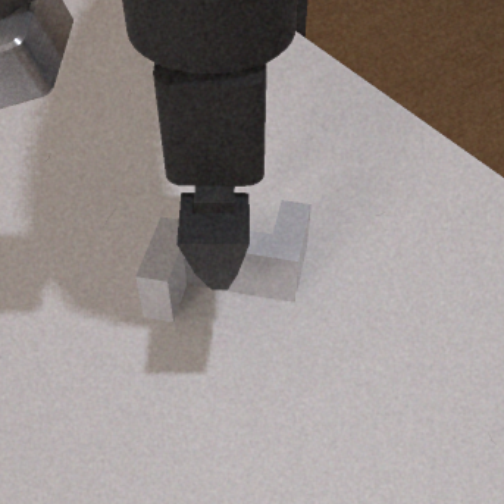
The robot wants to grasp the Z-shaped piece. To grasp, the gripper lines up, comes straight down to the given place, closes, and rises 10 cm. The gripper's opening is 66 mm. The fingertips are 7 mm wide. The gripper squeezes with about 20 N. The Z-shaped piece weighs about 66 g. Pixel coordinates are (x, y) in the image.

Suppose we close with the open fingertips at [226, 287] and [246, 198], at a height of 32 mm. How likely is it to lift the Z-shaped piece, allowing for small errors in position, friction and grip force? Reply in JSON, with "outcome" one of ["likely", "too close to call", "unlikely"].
{"outcome": "too close to call"}
